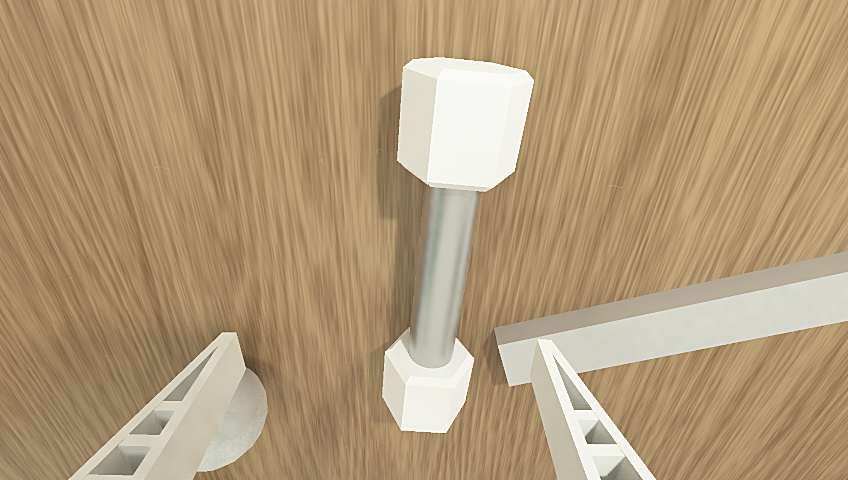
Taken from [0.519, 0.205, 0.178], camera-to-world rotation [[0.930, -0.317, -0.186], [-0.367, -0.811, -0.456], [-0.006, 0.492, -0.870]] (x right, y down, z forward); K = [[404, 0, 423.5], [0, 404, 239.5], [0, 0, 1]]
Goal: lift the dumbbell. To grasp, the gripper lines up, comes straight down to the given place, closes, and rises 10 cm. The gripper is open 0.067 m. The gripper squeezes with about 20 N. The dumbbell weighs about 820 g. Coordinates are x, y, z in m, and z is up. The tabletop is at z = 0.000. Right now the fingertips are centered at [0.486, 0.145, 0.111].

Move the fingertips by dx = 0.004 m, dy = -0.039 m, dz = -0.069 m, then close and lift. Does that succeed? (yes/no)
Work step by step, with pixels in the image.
Open fingertips: [367, 291] and [526, 295]
Their height above the table: 0.042 m
Way in: clear.
Between the pads: nothing. They close 0.009 m short of it.
Answer: no

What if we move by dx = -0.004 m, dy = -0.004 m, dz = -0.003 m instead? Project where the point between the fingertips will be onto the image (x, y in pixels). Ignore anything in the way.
[380, 360]

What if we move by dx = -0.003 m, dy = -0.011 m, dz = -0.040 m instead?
[401, 290]

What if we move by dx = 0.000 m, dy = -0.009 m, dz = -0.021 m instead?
[406, 320]

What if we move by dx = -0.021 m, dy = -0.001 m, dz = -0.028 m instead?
[335, 307]

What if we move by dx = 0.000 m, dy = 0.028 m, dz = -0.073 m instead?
[372, 147]

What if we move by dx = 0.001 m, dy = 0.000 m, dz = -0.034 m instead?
[399, 270]

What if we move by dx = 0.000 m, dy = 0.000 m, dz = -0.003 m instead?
[388, 346]
